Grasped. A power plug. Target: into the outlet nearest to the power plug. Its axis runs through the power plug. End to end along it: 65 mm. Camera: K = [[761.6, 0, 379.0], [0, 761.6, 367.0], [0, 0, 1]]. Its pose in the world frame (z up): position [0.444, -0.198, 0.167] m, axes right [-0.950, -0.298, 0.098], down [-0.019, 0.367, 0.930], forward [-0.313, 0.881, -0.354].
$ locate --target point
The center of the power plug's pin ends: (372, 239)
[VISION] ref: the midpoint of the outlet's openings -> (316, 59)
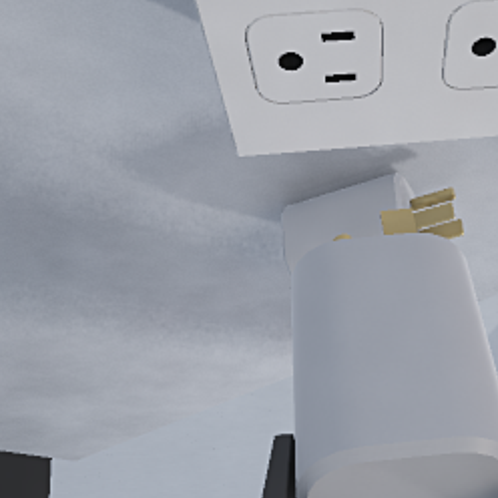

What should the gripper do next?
Tilt the power plug's tail end 22° further from the camera, pivoting on its tip. Move the power plug 8.0 mm to the left and 1.1 mm nearer to the camera. Then push it straight in.
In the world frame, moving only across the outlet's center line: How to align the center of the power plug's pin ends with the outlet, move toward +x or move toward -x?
+x
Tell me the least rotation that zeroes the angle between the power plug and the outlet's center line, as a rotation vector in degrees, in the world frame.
[-21, -6, 0]
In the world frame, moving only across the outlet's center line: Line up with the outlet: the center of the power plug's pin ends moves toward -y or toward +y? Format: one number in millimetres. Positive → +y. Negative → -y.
+1.4
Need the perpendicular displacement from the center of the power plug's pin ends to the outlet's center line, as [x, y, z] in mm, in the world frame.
[8.0, 1.4, 0.0]
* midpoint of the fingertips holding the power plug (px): (405, 451)
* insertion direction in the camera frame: [-0.10, -0.93, 0.35]
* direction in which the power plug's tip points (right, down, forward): [-0.10, -0.73, 0.67]
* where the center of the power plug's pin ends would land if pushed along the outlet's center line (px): (352, 60)
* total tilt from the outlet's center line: 22°
